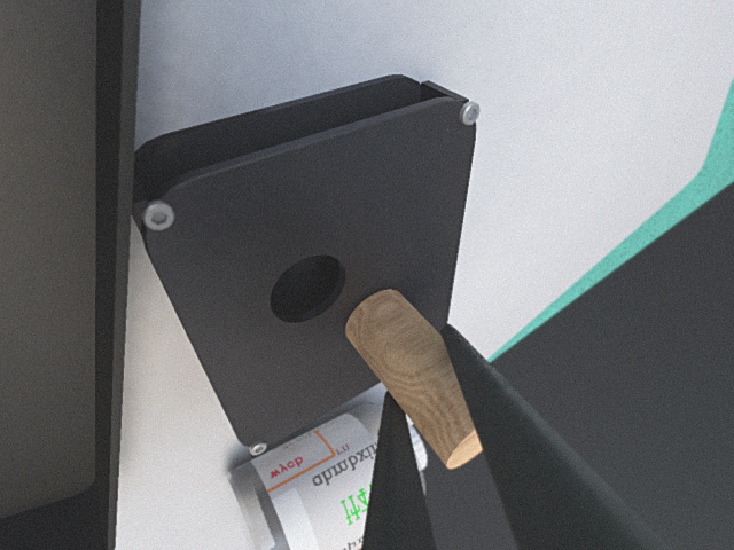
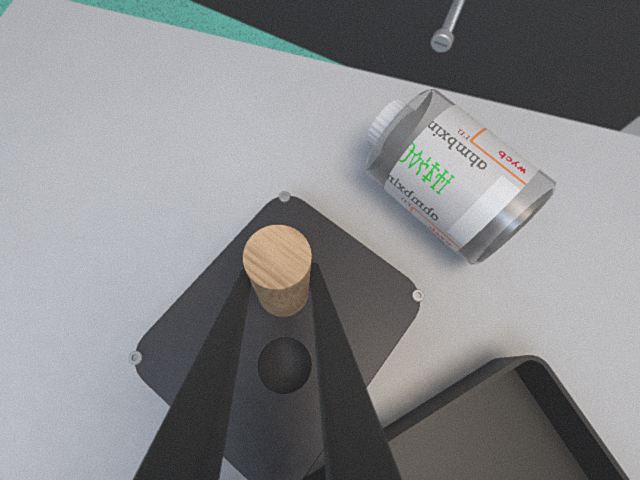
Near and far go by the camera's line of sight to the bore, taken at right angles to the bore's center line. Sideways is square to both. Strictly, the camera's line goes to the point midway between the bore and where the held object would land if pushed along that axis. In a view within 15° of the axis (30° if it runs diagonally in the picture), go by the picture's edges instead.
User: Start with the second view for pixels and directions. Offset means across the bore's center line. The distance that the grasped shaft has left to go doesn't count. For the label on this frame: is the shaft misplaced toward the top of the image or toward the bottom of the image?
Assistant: Top
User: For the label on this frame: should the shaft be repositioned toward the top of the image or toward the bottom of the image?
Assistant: Bottom
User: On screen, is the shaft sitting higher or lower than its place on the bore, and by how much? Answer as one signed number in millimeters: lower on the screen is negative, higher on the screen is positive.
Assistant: +36.2 mm
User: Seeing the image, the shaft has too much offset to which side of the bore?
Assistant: The left
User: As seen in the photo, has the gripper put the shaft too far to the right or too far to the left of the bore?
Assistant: It has put it too far to the left.
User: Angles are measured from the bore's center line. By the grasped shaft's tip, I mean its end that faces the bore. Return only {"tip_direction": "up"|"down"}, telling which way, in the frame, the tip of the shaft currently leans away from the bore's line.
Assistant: {"tip_direction": "down"}
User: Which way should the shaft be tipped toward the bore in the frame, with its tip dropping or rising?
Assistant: rising
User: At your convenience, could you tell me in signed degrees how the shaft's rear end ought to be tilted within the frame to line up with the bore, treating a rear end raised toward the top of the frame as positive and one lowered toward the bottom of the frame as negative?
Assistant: -2°
